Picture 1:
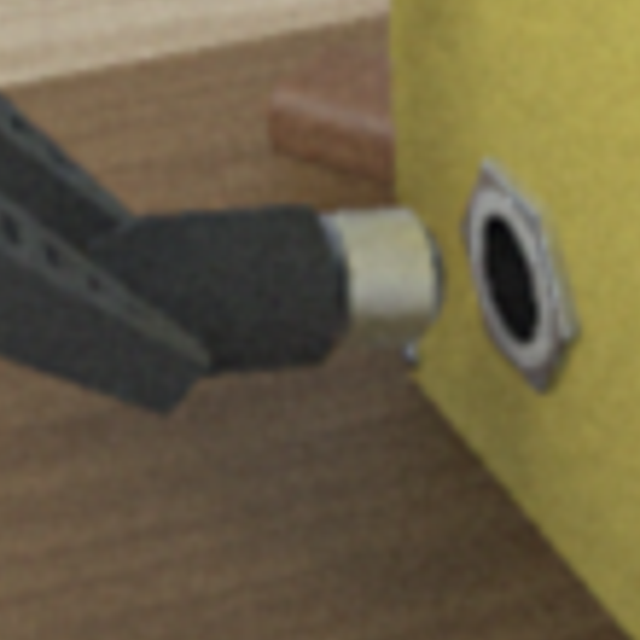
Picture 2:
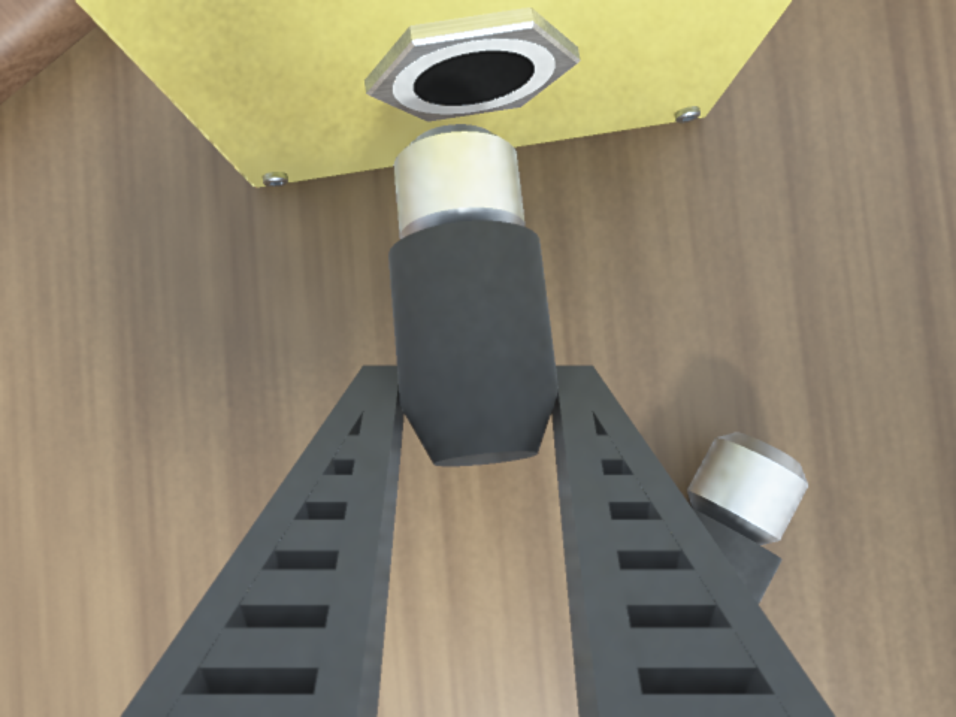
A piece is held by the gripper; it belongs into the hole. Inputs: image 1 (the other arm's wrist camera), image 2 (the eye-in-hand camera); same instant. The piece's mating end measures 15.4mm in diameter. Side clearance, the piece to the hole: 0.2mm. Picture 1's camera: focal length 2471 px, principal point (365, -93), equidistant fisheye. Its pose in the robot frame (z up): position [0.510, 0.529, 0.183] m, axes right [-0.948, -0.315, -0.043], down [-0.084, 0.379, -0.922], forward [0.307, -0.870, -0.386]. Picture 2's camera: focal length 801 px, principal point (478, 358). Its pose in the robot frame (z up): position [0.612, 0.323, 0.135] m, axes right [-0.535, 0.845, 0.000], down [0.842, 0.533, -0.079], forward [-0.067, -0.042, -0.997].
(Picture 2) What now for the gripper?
Tilt the piece's back end 3° right and 9° away from the camera, pivoting on its tip. Shift the piece 4 mm right and 1 mm away from the camera. Then push it straight in.

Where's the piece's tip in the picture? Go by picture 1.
(426, 275)

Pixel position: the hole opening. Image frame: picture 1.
(509, 279)

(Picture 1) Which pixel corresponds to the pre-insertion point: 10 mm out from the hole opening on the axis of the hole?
(428, 300)

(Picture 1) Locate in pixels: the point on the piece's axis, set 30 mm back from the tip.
(171, 296)

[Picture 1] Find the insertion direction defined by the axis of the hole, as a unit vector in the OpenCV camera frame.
[0.92, -0.19, 0.35]

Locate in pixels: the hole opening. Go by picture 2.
(473, 79)

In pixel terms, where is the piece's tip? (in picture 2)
(453, 146)

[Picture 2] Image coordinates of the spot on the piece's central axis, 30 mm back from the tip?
(477, 379)

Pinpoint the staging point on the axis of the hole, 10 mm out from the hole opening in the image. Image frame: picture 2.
(486, 155)

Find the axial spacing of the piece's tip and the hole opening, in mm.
8 mm

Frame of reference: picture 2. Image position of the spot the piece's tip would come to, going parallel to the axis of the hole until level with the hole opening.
(443, 81)

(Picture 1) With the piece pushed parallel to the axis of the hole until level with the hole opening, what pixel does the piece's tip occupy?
(494, 257)

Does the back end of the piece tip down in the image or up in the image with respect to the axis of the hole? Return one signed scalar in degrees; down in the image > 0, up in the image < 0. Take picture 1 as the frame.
-9

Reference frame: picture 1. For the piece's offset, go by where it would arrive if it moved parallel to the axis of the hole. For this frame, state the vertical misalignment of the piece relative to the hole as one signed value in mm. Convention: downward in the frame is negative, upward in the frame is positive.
+3 mm
